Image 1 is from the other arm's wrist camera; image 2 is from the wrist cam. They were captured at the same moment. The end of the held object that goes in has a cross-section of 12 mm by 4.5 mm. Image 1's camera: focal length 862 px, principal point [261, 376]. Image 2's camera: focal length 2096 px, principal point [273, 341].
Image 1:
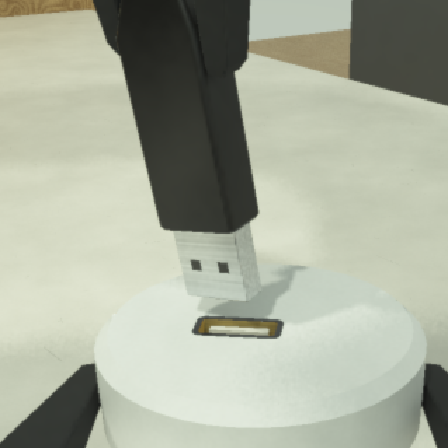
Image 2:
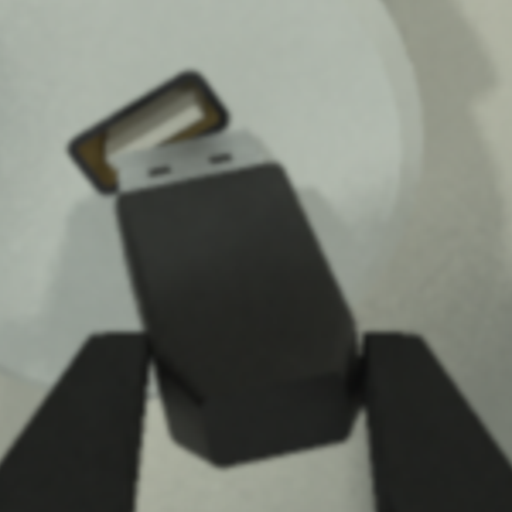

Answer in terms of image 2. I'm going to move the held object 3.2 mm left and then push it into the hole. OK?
Not yet. Swing the held object's back end 7.3° left and 4.7° away from the camera, pivoting on its tip. Turn it 24.4° counterclockwise, as seen from its back end. Then make that move, and guide it straight in.
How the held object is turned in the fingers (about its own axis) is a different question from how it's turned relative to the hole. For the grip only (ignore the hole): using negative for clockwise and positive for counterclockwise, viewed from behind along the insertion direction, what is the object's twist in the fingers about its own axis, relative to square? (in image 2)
8.6°
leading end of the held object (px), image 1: [224, 293]
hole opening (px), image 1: [238, 327]
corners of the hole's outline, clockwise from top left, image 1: [203, 318], [278, 322], [274, 336], [197, 332]
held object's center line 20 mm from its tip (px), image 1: [199, 172]
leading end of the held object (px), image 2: [185, 163]
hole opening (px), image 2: [148, 133]
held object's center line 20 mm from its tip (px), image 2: [219, 259]
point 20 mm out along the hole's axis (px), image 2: [146, 243]
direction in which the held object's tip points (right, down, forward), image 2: [-0.17, -0.45, 0.87]
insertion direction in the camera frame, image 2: [-0.04, -0.53, 0.85]
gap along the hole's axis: 4.9 mm
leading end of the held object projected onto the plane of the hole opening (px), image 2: [184, 138]
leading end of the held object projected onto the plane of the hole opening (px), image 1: [225, 320]
